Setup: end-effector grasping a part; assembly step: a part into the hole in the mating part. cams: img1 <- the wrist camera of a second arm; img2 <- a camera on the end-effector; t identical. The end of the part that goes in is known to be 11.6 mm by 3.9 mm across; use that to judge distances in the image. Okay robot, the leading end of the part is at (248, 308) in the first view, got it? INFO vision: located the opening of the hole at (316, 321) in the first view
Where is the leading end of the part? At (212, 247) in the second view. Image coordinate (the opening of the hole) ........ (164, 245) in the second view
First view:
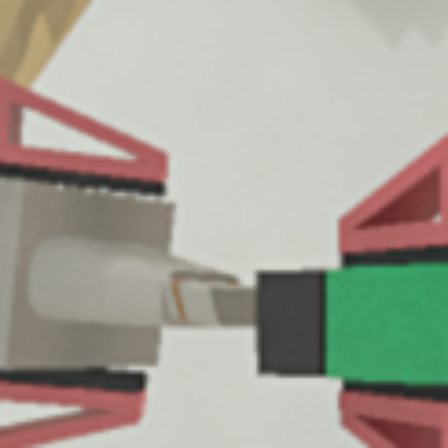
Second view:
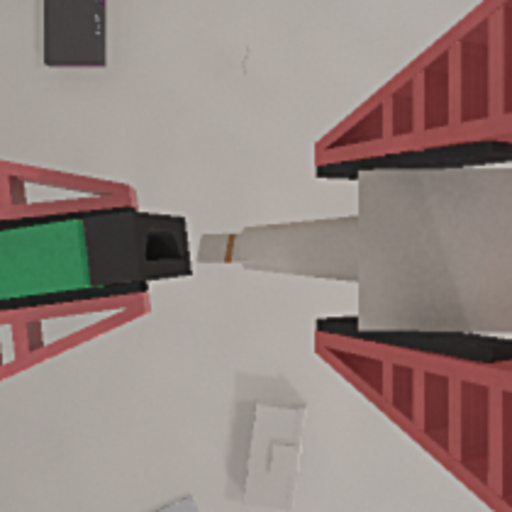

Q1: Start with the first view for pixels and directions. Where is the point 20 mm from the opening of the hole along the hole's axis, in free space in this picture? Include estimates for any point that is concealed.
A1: (171, 321)
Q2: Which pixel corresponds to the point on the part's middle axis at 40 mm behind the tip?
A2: (4, 263)
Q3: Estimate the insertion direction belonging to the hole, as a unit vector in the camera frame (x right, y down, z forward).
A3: [0.82, 0.00, -0.58]
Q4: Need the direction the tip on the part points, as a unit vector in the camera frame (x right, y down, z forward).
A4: [0.81, 0.14, -0.57]
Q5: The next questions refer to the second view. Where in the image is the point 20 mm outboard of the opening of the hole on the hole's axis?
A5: (296, 226)
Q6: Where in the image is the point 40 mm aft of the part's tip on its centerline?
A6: (498, 247)
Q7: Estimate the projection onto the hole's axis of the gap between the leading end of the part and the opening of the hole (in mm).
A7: 7.7 mm
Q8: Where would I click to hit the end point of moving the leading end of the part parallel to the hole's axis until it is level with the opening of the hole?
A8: (161, 254)
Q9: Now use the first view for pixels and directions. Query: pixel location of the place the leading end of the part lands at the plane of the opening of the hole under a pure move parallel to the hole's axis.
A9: (307, 308)
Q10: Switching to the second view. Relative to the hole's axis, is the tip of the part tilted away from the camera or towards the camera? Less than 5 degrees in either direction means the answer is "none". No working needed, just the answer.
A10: none
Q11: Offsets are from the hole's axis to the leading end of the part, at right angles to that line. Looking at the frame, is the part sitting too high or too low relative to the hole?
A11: Too low
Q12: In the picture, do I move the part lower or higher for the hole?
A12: Move it higher in the picture.
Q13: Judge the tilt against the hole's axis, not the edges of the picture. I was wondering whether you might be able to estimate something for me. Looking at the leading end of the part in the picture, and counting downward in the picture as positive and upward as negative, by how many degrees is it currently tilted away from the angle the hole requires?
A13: -7.9°
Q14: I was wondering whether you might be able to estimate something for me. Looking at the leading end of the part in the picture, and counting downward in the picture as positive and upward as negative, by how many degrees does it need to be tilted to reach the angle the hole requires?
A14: +7.9°
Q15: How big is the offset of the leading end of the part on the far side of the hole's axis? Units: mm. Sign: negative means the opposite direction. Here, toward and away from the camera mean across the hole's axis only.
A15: -1.4
